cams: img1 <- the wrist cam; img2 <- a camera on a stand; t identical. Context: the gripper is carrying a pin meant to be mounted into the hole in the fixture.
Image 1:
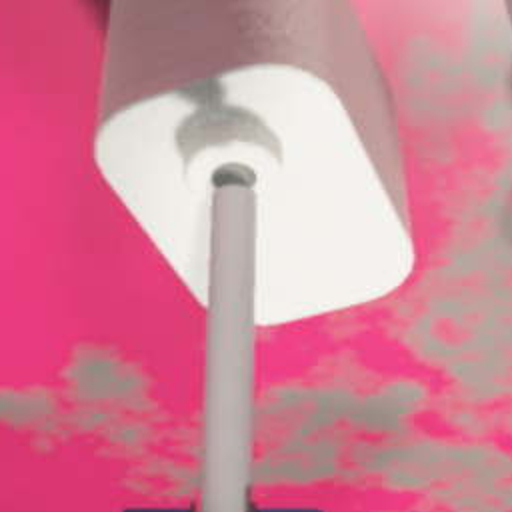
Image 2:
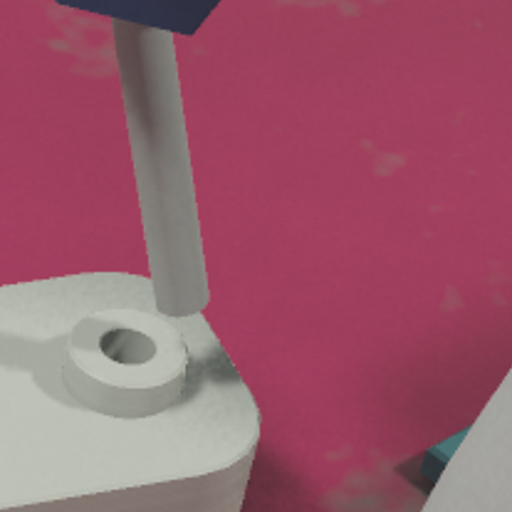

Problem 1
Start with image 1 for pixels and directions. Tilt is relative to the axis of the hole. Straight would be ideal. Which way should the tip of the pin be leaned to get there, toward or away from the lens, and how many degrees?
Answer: Away from the lens, 16°

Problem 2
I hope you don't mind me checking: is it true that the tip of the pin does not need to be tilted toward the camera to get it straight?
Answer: Yes

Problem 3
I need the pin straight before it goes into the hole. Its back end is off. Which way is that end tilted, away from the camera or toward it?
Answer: Away from the camera.

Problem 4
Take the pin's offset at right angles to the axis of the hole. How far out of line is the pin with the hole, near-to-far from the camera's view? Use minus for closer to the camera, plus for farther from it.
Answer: -4.6 mm

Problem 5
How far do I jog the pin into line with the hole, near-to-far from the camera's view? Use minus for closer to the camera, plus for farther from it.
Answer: +4.6 mm
